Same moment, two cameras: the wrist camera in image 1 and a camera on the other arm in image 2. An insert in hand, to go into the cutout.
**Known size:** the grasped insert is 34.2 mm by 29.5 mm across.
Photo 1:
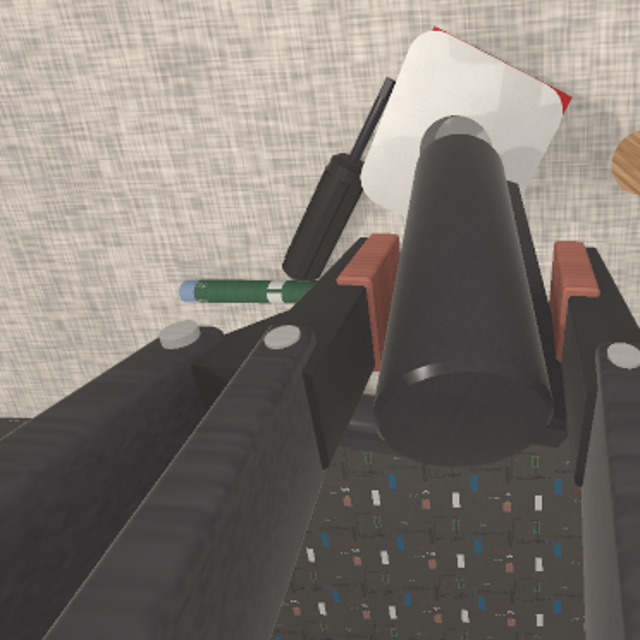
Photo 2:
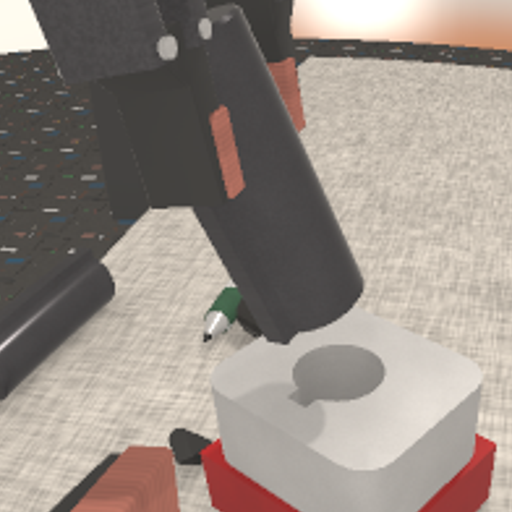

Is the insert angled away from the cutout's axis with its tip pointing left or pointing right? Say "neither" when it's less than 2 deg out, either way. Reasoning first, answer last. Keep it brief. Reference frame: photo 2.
Tip at (318, 301)
50 mm back along its center line: (245, 156)
If it were straight, that would be at (311, 140)
The difference has a component of 66.3 px left
At about 3.89 px/mm, that's 66.3 / 3.89 = 17.0 mm
Its tail end leans asin(17.0 / 50) = 20° that way, so its tip points right
So: right

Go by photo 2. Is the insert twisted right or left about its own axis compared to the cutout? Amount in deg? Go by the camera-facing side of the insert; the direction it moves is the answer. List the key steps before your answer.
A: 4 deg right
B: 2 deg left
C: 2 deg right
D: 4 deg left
Across its tip, its midline runs from (286, 337) to (348, 267)
Matched to the cutout, that would run from (283, 337) to (351, 268)
So it's rolled about 4° right
So: A

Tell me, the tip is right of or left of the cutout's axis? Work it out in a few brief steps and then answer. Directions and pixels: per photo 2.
Tip at (318, 301), cutout at (338, 371)
Gap along the axis ≈ 29.5 mm
Pushed straight in, it lands at (322, 380)
Its miss has a component of 16.4 px left
Scale that way ≈ 3.16 px/mm
Offset = 16.4 / 3.16 = 5.2 mm
So: left

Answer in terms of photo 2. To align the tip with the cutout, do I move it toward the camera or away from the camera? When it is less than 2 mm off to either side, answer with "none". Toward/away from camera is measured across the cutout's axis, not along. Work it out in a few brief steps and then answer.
Tip at (318, 301), cutout at (338, 371)
Gap along the axis ≈ 29.5 mm
Pushed straight in, it lands at (322, 380)
Its miss has a component of 8.1 px toward the camera
Scale that way ≈ 1.95 px/mm
Offset = 8.1 / 1.95 = 4.2 mm
So: away

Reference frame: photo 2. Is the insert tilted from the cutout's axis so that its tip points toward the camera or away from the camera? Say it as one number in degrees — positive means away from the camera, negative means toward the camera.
+2

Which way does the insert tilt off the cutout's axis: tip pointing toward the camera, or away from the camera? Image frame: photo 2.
away
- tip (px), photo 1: (460, 174)
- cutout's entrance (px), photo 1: (456, 153)
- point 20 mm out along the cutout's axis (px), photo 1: (447, 159)
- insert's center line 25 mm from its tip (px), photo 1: (460, 214)
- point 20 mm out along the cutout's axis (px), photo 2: (336, 319)
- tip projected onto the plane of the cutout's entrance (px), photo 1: (470, 163)

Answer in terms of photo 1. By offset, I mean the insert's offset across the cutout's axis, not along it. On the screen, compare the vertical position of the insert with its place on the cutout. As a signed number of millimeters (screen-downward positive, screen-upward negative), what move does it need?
-3.7 mm

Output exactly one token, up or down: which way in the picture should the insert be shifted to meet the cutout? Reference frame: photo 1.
up

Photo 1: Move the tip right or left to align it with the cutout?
left

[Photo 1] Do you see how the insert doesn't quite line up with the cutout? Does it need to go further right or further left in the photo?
It needs to go further left.

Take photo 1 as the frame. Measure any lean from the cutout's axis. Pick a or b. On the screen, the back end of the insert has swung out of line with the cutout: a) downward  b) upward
a
